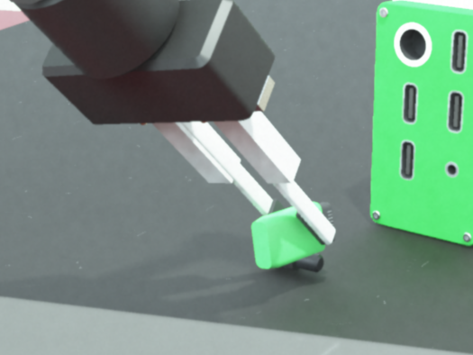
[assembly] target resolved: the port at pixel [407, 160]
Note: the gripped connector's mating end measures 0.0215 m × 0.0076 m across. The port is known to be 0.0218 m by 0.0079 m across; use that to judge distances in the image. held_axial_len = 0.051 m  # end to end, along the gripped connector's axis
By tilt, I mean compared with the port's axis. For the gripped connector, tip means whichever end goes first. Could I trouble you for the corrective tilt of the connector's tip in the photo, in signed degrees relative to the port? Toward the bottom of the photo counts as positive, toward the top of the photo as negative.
-3°
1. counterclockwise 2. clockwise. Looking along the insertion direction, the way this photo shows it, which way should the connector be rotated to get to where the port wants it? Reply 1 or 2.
2
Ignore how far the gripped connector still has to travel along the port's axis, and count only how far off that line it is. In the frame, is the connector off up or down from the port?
down
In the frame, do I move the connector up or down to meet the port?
up
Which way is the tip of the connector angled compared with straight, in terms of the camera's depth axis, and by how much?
Toward the camera, 5°
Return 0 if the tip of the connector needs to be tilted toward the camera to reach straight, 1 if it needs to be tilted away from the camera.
1
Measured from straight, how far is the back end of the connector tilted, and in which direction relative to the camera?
5°, away from the camera
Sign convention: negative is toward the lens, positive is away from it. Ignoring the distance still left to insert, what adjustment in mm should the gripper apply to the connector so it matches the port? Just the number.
-4.6
